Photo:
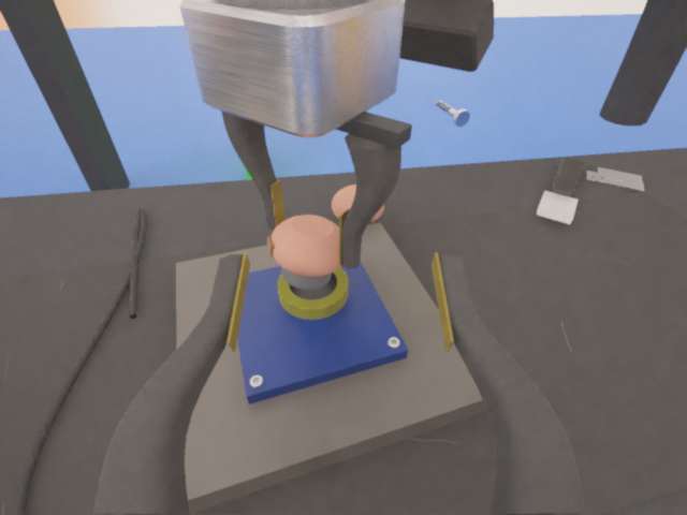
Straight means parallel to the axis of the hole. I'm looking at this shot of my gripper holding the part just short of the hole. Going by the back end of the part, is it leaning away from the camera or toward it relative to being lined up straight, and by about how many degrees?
Away from the camera, 5°
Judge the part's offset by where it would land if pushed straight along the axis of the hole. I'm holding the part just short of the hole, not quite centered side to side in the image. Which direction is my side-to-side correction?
Rightward.
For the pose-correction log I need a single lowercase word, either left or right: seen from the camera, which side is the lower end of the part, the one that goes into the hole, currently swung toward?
left
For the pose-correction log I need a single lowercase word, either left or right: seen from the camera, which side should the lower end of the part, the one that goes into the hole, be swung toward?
right
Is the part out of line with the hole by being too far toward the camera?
Yes
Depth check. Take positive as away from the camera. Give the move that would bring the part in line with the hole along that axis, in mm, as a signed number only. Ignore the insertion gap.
+3.9
